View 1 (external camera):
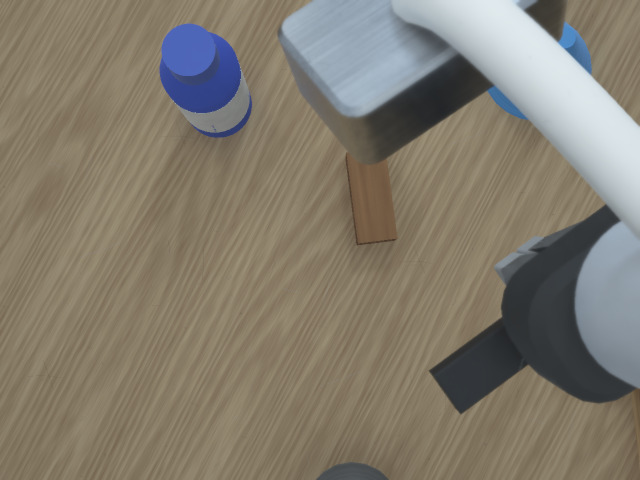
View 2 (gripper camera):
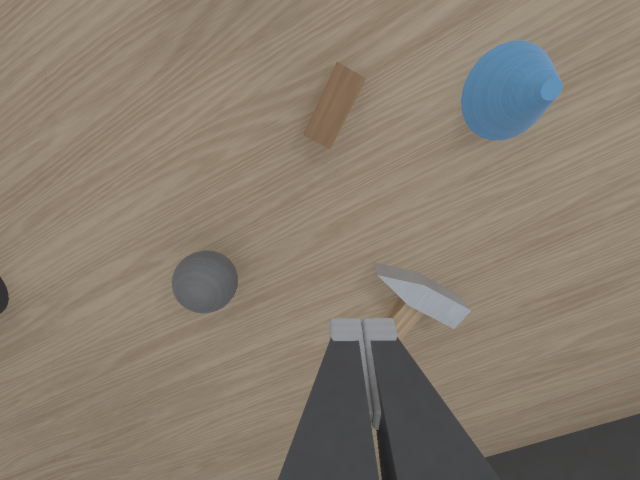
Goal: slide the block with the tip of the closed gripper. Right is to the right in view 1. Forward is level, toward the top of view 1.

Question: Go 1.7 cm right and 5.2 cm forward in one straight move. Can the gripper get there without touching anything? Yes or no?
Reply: Yes
